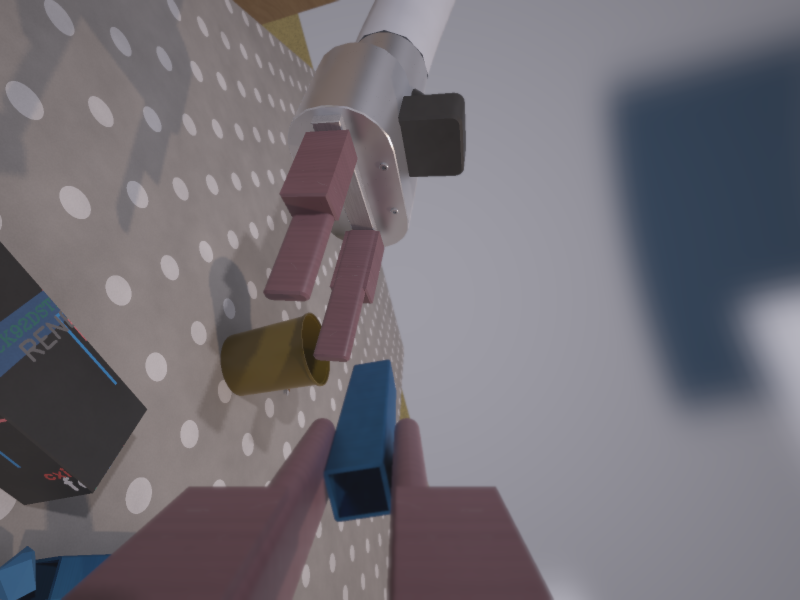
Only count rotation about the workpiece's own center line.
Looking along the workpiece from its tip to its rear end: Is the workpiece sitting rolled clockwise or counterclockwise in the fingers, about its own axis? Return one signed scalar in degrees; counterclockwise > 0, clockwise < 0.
-10

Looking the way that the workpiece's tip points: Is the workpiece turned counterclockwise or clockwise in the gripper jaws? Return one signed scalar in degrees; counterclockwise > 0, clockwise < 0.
10
